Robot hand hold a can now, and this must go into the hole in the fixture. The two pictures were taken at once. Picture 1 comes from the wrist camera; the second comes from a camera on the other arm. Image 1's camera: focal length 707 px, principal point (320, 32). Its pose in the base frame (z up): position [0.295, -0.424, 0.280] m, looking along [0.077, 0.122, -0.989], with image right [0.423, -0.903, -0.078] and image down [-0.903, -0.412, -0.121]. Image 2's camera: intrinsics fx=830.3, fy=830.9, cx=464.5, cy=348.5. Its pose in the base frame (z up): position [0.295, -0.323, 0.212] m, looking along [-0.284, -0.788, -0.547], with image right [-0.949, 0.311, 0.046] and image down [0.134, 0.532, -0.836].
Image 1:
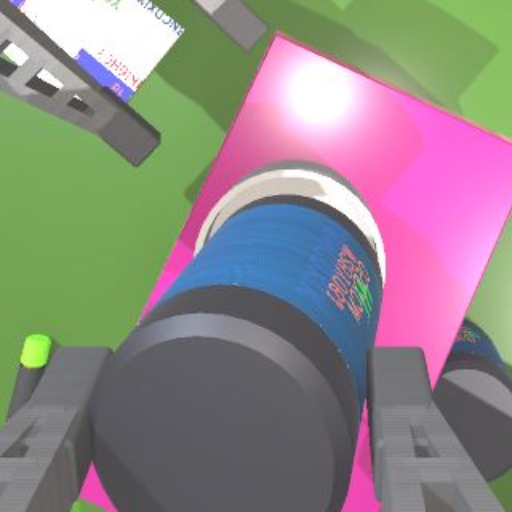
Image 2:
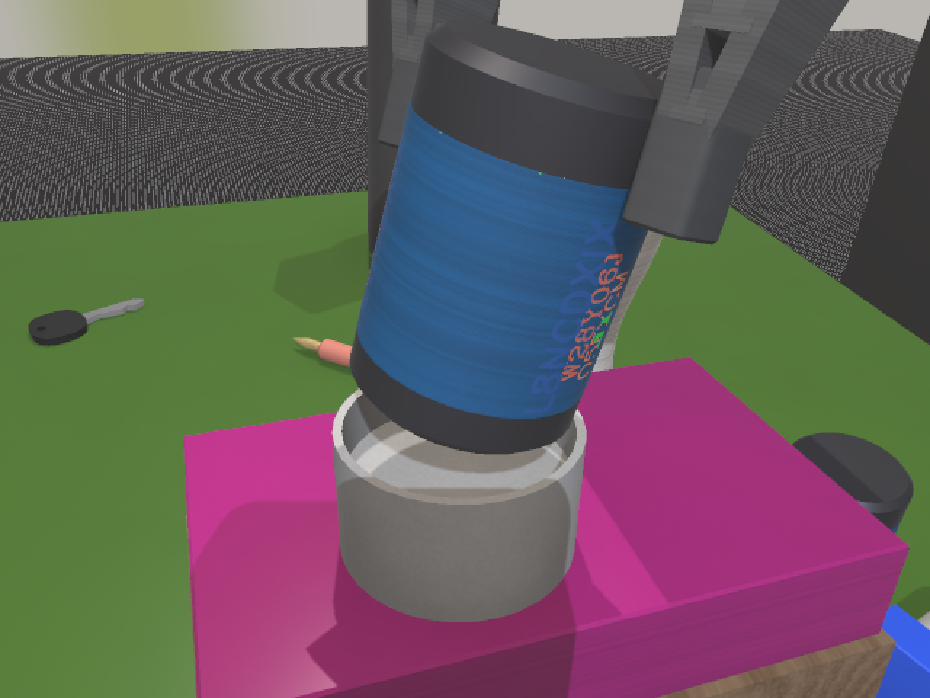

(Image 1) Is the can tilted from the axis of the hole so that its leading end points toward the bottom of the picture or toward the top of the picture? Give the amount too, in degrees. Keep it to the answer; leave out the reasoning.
10 deg up
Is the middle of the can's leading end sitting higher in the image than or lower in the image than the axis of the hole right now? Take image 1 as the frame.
Lower
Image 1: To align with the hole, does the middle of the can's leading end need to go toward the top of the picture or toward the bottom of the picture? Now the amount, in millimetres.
1.0 mm up
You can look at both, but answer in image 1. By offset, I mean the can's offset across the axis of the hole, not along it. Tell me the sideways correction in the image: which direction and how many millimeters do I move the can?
Left, 1.2 mm
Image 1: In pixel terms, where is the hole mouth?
(289, 267)
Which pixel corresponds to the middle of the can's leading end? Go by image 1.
(294, 278)
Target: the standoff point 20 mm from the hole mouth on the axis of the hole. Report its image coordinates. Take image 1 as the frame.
(284, 294)
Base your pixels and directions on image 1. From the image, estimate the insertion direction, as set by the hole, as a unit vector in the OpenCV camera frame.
[0.00, 0.09, 1.00]
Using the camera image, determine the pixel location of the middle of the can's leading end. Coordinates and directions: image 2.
(459, 391)
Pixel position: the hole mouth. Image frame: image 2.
(459, 424)
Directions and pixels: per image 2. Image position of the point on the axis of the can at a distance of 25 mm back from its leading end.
(505, 246)
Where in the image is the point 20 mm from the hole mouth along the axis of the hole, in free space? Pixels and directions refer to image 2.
(461, 309)
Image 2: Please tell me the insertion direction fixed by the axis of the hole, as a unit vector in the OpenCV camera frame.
[-0.02, 0.88, 0.48]
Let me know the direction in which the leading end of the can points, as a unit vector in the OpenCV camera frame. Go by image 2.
[-0.26, 0.85, 0.46]
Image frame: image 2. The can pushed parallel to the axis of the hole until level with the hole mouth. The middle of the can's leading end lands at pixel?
(459, 418)
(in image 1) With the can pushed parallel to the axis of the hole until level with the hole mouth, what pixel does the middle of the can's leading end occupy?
(294, 272)
